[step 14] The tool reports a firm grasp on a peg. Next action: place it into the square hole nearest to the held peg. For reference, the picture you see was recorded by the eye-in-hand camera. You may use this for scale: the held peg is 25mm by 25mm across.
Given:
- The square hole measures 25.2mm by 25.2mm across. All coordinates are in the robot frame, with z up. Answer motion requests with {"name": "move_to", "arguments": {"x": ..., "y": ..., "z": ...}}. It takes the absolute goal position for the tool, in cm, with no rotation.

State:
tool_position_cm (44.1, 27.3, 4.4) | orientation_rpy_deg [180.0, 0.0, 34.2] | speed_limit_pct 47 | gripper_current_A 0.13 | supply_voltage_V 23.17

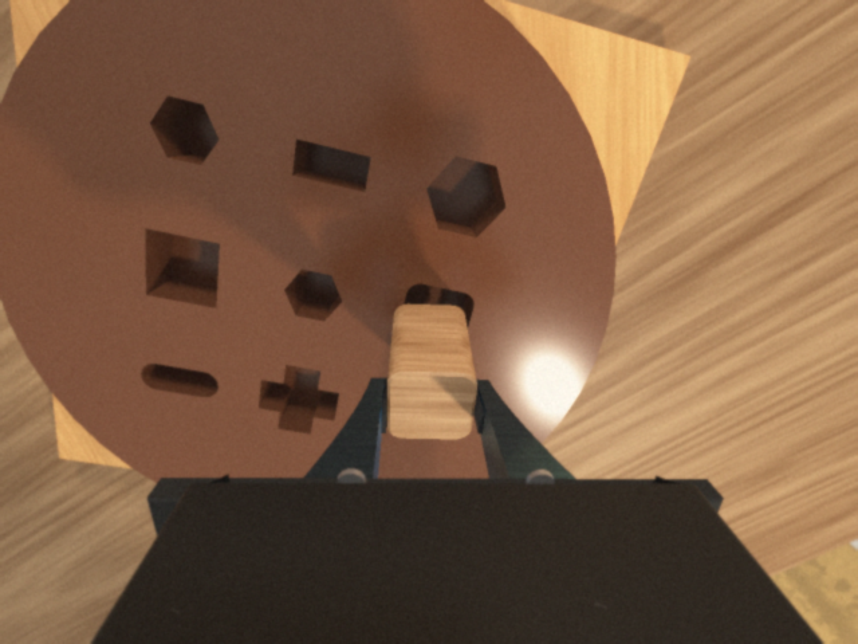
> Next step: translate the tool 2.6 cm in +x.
{"name": "move_to", "arguments": {"x": 46.7, "y": 27.3, "z": 4.4}}
